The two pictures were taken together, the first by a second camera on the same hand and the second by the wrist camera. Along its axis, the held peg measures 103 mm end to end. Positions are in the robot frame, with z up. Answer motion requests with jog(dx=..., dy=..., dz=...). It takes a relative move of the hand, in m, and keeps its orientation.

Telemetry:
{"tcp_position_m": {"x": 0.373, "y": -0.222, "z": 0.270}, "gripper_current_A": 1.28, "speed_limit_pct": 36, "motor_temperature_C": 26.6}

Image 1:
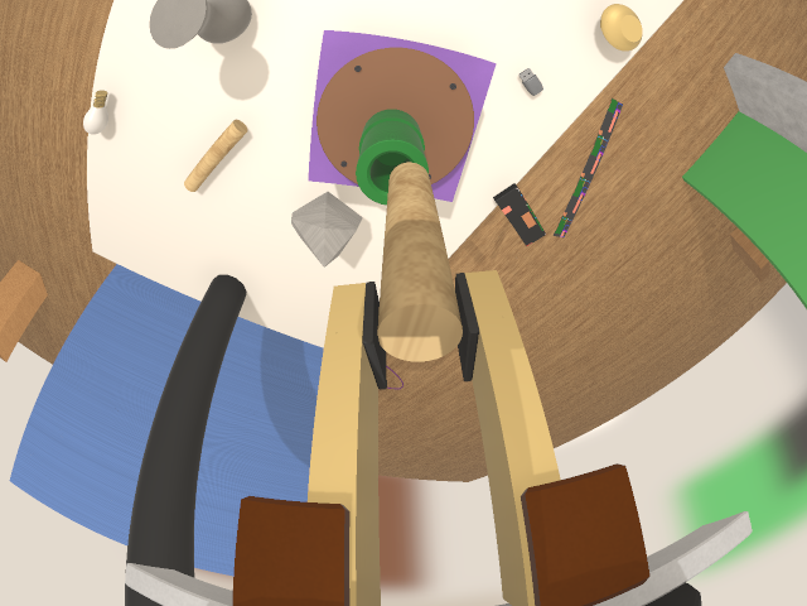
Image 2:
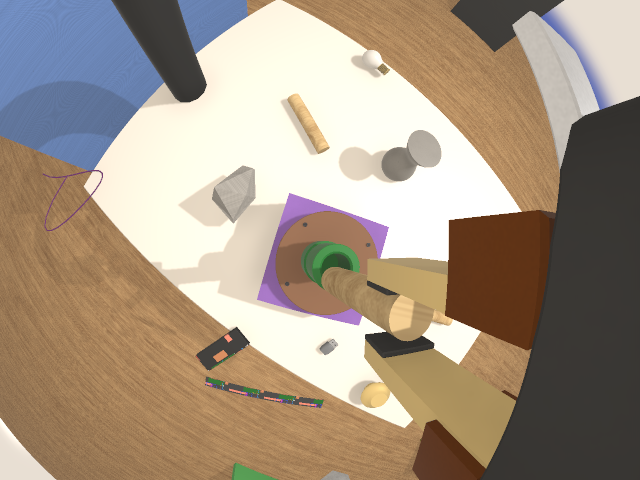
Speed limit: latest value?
36%
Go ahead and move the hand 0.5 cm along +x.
jog(dx=0.005, dy=0.000, dz=0.000)
